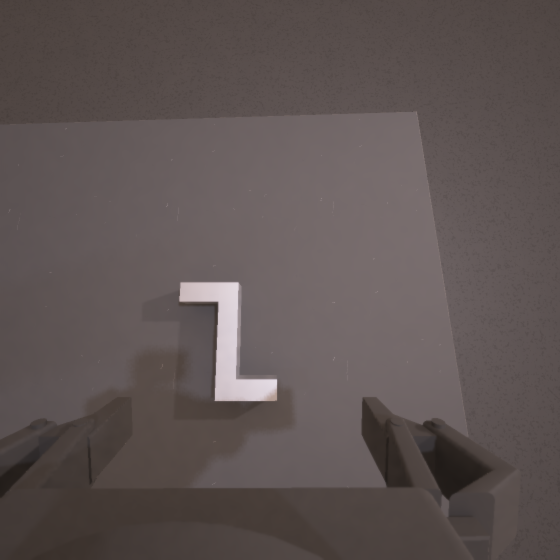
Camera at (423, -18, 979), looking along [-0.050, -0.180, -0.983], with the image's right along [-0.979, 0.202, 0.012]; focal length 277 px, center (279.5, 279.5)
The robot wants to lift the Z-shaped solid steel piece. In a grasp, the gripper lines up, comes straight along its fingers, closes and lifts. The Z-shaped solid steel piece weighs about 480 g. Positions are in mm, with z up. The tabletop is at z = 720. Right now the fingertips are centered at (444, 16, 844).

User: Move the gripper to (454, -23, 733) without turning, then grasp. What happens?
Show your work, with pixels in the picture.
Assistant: Open fingertips: (181, 334) and (300, 334)
Their height above the table: 13 mm
Way in: clear.
The fingers overlap it by 13 mm from their tips.
Width at the pads: 16 mm
Once gripped, the pads press on it head-on.
Weight: about 480 g
Center of mass: (229, 339)
The pads can hold that.
Answer: It's held firmly, and lifts cleanly.
